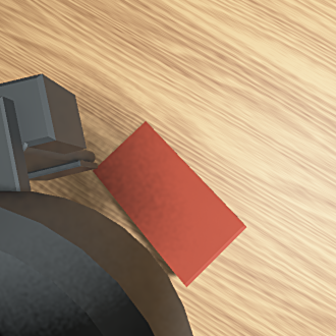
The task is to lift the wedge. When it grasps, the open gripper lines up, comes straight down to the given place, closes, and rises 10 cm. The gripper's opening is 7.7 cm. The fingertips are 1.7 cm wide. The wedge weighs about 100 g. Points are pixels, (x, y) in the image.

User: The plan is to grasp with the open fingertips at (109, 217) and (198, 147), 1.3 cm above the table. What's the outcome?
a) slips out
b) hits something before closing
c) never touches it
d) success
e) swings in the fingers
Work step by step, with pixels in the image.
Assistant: Way in: clear.
The fingers overlap it by 0.9 cm from their tips.
Width at the pads: 5.2 cm
Once gripped, the pads press on it about 5° from head-on.
Weight: about 100 g
Center of mass: (179, 211), 2.6 cm horizontally from the middle of where it's gripped
The pads can hold that.
Answer: d
